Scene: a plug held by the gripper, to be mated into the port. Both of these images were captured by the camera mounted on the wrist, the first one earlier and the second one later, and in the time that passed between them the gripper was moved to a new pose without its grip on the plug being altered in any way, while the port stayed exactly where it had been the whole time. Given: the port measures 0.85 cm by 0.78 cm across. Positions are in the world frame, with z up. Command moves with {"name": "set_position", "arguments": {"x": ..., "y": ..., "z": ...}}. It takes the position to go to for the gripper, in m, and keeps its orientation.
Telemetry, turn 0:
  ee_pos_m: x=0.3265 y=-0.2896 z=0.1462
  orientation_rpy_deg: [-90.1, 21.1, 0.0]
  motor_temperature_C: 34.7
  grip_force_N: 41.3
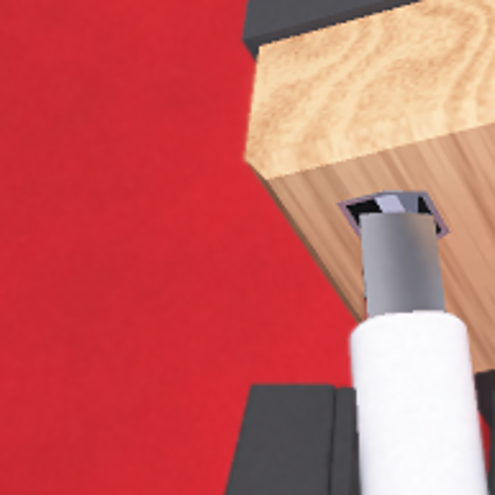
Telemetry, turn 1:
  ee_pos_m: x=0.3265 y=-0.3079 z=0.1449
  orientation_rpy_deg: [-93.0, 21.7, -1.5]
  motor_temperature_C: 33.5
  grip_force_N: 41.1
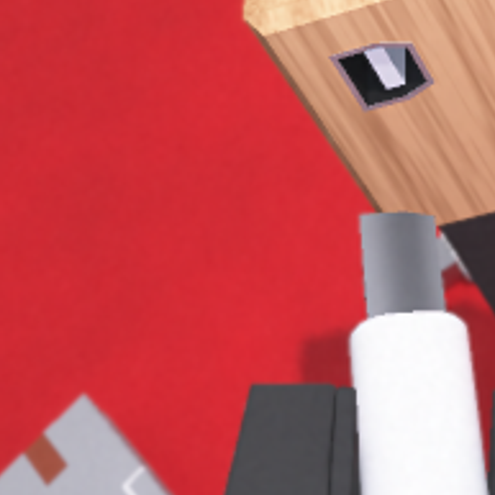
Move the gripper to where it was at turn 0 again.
{"name": "set_position", "arguments": {"x": 0.3265, "y": -0.2896, "z": 0.1462}}

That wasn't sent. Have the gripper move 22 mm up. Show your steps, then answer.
Now at x=0.3265 y=-0.3079 z=0.1449
Move by x=0.0000 y=0.0000 z=0.0220
x: 0.3265 + 0.0000 = 0.3265
y: -0.3079 + 0.0000 = -0.3079
z: 0.1449 + 0.0220 = 0.1669
=> {"name": "set_position", "arguments": {"x": 0.3265, "y": -0.3079, "z": 0.1669}}
